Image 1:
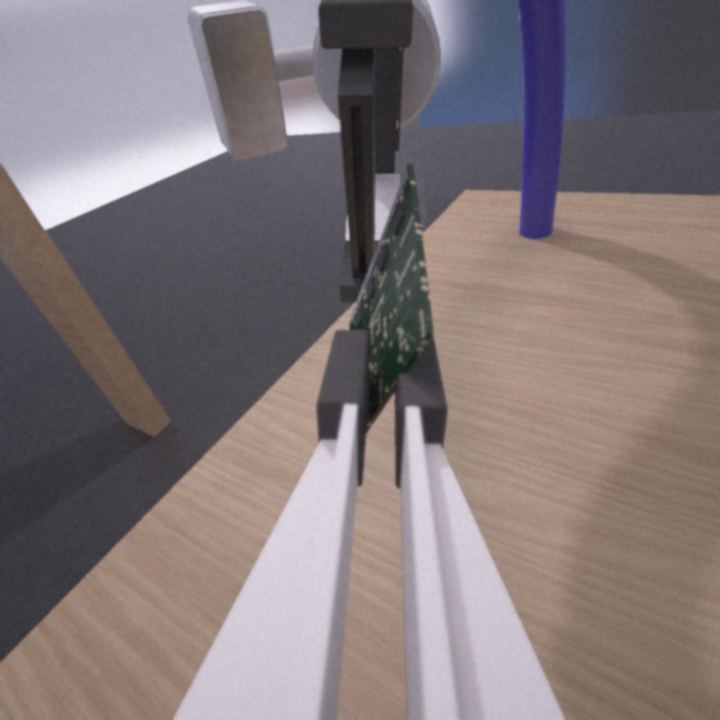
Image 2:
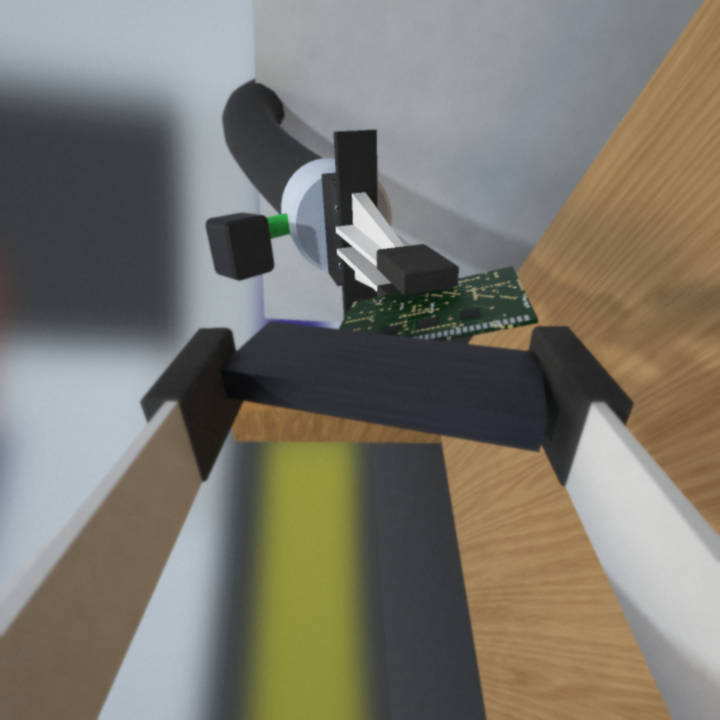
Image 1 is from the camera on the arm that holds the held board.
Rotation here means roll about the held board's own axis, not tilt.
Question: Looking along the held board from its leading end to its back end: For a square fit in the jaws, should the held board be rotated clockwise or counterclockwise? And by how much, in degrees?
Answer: 16 degrees clockwise

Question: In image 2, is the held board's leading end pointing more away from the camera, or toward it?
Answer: Toward

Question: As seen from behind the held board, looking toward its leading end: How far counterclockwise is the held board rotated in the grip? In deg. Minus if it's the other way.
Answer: -16

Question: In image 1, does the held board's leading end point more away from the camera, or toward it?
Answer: Away
